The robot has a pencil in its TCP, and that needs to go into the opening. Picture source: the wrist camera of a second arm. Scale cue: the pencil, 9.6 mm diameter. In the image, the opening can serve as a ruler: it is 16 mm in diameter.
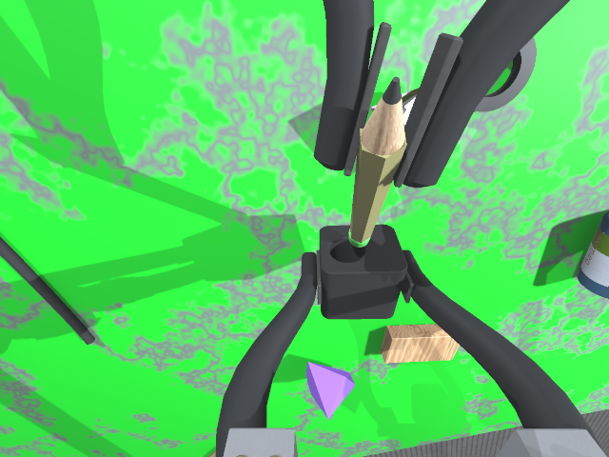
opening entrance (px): (346,249)
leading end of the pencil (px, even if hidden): (358,237)
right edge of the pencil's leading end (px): (367,238)
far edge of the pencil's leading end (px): (359,230)
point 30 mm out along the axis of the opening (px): (350,194)
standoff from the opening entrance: 3.4 mm
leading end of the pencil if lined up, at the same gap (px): (346,243)
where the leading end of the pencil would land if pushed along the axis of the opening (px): (358,243)
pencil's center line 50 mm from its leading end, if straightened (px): (371,131)

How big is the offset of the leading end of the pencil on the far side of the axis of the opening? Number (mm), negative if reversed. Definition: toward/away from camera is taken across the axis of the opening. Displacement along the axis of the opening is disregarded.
4.9

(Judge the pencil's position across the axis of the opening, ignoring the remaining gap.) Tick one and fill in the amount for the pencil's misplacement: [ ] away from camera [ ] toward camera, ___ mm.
Away from camera, 4.9 mm

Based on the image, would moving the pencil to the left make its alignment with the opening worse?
No

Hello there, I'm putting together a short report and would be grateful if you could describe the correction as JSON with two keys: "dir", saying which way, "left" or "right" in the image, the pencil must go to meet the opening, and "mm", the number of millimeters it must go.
{"dir": "left", "mm": 5.2}

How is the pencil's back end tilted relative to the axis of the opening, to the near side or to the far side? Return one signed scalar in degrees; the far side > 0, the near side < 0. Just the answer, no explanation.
-34.1
